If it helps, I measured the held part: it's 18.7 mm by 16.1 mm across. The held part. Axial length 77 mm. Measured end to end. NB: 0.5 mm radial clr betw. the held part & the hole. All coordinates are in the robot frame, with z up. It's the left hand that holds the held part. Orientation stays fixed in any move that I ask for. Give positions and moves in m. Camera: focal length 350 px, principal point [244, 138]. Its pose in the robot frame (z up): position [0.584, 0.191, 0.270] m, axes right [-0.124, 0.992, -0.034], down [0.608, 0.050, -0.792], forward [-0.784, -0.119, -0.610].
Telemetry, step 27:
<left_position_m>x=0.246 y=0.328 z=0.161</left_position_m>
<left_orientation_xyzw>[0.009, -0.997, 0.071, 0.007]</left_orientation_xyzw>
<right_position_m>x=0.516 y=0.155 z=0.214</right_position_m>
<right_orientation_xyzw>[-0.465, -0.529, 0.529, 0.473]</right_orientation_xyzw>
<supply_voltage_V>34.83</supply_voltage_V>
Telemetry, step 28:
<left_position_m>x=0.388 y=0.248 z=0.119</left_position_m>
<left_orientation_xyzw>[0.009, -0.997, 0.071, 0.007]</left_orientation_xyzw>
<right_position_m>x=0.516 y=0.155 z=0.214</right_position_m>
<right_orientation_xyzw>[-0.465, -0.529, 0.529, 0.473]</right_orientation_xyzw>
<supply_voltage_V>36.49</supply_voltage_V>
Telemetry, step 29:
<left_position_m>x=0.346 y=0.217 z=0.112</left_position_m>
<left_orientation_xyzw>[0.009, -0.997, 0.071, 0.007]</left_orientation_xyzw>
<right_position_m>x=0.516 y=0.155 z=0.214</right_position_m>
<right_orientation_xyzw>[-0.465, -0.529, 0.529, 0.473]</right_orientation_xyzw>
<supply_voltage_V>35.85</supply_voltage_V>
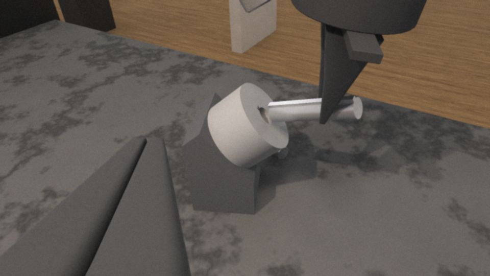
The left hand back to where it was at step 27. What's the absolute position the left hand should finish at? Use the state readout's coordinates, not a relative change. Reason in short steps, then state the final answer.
Now at x=0.346 y=0.217 z=0.112
Move by x=-0.100 y=0.111 z=0.049
x: 0.346 - 0.100 = 0.246
y: 0.217 + 0.111 = 0.328
z: 0.112 + 0.049 = 0.161
Final answer: x=0.246 y=0.328 z=0.161
